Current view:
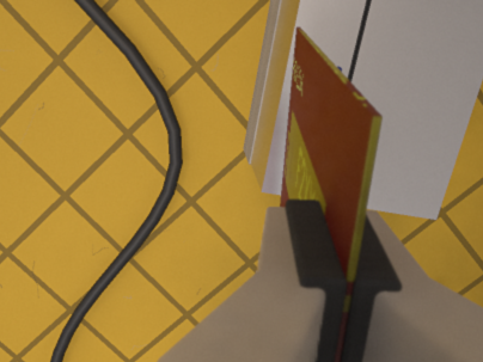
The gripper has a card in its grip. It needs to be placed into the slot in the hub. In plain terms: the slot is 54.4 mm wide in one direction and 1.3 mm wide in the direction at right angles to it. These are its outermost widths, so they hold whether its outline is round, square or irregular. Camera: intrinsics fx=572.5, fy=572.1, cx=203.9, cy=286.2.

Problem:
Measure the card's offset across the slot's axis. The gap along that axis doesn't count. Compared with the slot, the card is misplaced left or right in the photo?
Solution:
Left
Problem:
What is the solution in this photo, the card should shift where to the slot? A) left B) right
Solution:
B
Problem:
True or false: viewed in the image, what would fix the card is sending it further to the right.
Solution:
True
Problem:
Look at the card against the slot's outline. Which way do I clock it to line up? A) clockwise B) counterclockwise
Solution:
A
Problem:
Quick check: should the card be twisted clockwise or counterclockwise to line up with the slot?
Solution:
clockwise
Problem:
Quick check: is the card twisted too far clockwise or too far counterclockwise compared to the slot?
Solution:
counterclockwise
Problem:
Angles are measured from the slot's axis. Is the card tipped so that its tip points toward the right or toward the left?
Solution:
Its tip points toward the right.
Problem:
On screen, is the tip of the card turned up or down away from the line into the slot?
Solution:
up
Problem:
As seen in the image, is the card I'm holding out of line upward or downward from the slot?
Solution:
downward
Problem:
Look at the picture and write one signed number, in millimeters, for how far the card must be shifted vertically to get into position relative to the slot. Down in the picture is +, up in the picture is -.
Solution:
-16.6 mm
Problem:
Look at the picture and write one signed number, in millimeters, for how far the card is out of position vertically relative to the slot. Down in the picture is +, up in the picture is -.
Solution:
+16.6 mm
